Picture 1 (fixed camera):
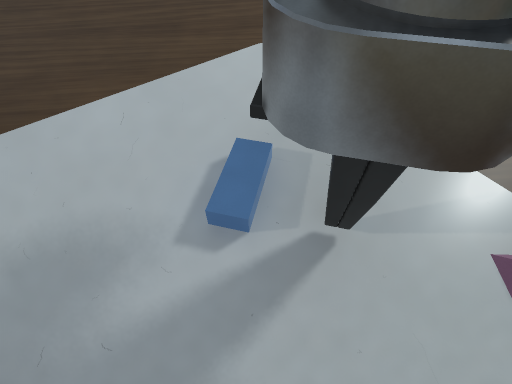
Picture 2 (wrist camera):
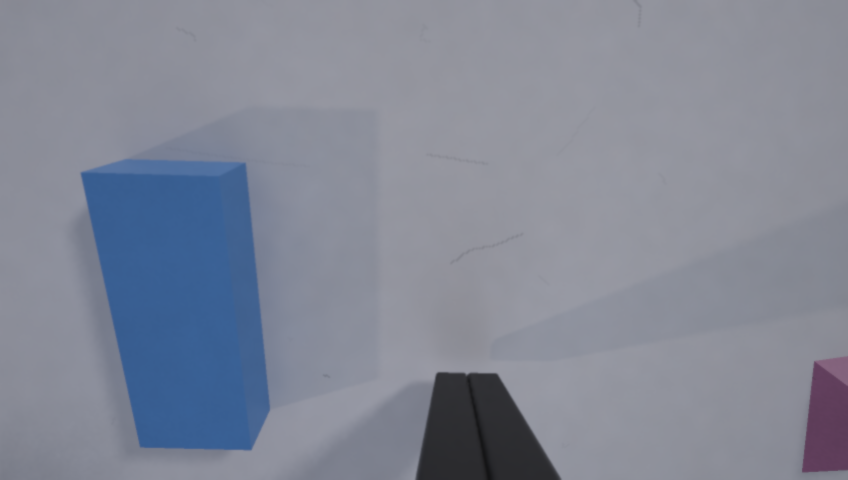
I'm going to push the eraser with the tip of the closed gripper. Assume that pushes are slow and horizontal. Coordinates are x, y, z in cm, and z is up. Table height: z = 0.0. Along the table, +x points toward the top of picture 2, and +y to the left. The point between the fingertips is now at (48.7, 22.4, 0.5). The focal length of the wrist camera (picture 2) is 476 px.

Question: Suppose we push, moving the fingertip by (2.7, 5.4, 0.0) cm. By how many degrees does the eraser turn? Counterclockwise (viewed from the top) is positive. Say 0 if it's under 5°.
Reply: 23
